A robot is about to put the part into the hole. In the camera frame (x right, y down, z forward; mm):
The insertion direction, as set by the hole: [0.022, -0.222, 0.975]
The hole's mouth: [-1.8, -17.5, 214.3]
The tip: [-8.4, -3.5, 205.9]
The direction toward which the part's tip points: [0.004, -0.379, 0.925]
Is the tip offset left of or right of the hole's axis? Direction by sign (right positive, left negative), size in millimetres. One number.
-6.3
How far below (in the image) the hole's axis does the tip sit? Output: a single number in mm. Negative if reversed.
11.8
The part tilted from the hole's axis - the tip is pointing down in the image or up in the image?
Up
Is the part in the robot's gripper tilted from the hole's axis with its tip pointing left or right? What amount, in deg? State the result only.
1° left
